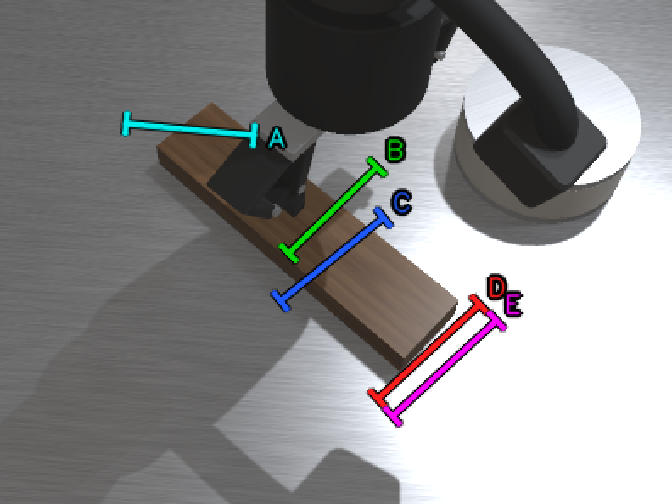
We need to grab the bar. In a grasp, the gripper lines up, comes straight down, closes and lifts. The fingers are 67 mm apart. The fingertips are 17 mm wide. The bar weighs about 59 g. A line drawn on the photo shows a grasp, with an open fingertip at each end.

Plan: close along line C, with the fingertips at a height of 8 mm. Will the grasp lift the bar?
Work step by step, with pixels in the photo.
Open fingertips: [280, 301] and [383, 217]
Way in: clear.
The fingers overlap it by 7 mm from their tips.
Width at the pads: 39 mm
Once gripped, the pads press on it head-on.
Weight: about 59 g
Center of mass: [299, 227], 23 mm horizontally from the middle of where it's gripped
The pads can hold that.
Answer: Yes
